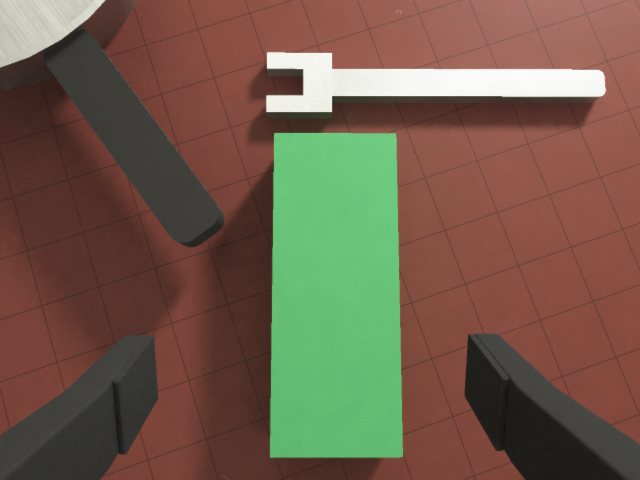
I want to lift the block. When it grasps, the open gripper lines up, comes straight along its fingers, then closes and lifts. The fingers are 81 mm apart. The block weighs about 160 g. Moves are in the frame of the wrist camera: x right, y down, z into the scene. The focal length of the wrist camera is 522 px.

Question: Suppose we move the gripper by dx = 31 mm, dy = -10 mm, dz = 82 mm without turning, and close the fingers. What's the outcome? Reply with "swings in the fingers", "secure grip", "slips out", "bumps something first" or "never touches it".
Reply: bumps something first

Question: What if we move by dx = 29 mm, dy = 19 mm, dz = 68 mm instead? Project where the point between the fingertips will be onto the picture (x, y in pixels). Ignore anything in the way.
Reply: (387, 372)
